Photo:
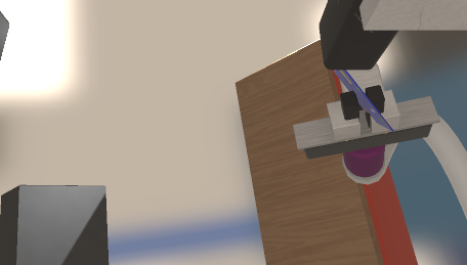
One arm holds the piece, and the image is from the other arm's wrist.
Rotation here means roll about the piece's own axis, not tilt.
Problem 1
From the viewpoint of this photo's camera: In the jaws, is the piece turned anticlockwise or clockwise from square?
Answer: anticlockwise

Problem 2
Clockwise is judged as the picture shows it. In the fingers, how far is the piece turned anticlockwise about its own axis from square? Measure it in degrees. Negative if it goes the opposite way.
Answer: +23.8
